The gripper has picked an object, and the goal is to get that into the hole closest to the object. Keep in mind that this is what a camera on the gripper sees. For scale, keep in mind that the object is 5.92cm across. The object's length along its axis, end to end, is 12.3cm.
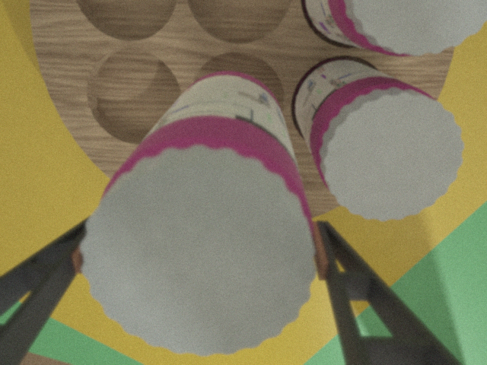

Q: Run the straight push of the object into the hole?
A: Yes. It's lined up and straight, so slide it straight in.
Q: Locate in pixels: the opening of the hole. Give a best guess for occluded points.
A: (236,102)
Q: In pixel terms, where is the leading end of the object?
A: (228,126)
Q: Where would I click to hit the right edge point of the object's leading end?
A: (279,126)
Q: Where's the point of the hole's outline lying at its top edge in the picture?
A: (236,51)
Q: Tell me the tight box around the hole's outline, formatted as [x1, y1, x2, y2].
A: [188, 52, 284, 148]
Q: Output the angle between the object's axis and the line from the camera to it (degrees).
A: 17 degrees
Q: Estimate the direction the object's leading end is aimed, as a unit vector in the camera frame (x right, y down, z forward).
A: [0.03, -0.41, 0.91]
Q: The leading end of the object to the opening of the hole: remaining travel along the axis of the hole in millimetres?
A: Unclear from nearly end-on: roughly 42 to 68 mm. A side view would help.
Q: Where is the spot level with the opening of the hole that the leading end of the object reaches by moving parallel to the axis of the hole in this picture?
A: (234,104)
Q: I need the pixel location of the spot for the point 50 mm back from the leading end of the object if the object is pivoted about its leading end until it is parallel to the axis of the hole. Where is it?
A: (220,158)
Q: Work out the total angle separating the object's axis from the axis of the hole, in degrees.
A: 1 degree
